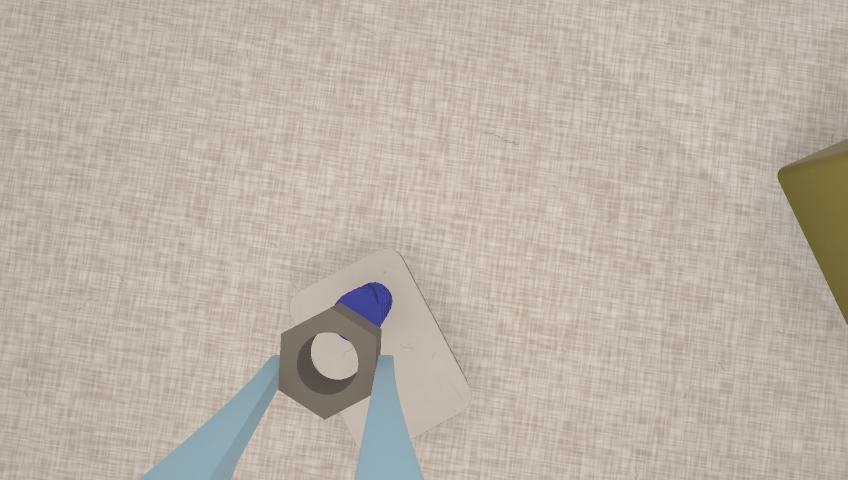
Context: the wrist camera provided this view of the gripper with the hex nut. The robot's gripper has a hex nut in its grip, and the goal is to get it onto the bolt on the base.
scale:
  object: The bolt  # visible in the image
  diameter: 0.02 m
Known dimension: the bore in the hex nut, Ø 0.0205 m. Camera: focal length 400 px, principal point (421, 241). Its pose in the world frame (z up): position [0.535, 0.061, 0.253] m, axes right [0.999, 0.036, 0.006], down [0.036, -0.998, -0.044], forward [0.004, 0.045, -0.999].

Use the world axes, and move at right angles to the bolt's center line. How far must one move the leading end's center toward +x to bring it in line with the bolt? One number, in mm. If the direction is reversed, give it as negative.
6.1

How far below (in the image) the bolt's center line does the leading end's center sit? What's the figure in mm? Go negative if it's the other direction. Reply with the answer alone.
12.8

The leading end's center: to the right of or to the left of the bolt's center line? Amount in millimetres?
left, 6.5 mm

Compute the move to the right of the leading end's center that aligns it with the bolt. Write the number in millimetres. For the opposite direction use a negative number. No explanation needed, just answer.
6.5

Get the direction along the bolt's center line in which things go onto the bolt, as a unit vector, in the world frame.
[0.00, 0.00, -1.00]

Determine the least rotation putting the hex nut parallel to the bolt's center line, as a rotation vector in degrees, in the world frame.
[0, 0, 0]

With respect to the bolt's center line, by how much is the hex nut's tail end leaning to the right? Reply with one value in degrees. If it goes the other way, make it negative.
-0.3

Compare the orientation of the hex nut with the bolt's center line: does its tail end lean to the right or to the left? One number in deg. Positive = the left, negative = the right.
0.3

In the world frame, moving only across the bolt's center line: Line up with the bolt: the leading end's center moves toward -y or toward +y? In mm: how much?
+y, 13.0 mm

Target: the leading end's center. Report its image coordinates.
(338, 351)

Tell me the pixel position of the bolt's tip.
(356, 317)

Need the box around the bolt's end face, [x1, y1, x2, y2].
[332, 293, 379, 340]

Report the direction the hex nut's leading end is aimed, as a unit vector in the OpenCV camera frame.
[0.00, 0.05, 1.00]

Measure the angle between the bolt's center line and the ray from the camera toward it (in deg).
11.9°

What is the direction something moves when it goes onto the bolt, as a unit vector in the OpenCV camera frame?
[-0.01, 0.04, 1.00]

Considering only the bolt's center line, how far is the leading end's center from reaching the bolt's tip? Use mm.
Unclear when looking along the axis: probably 0 to 7 mm. A side view would settle it.

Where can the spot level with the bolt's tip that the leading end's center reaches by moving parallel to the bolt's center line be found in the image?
(338, 350)

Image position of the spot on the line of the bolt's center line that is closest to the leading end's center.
(355, 317)

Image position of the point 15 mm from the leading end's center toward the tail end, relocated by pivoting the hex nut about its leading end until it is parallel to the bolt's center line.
(329, 362)
